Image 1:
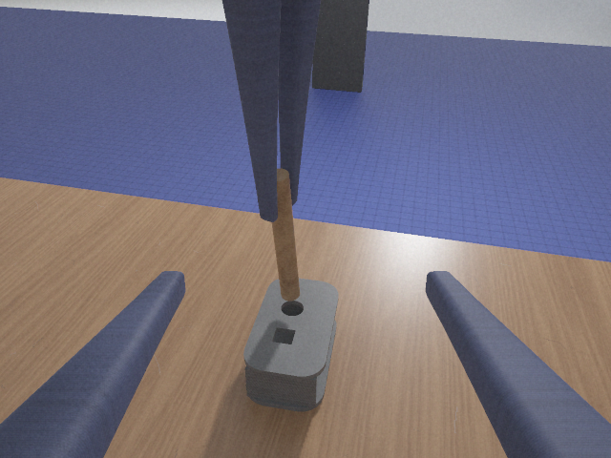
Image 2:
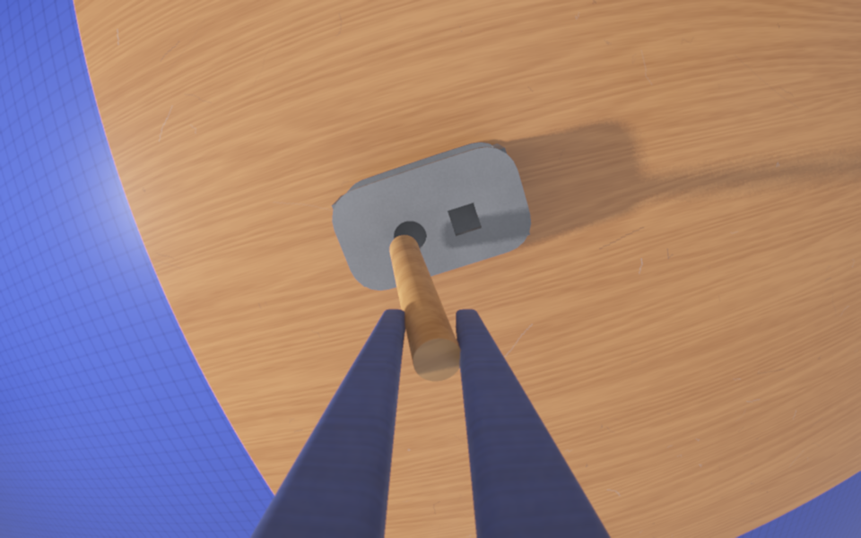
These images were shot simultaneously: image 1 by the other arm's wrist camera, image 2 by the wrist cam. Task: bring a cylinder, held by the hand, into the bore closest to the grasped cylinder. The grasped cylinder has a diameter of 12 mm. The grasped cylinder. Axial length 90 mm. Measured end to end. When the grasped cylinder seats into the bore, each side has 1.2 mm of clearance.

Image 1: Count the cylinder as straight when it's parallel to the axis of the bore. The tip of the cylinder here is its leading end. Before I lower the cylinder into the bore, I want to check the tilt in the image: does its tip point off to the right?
Yes

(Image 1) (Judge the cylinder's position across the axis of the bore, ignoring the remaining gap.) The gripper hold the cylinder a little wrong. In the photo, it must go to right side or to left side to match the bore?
Right side

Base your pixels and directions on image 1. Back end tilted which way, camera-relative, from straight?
Toward the camera.

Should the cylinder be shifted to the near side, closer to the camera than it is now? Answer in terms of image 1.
Yes

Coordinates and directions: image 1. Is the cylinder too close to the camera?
No.
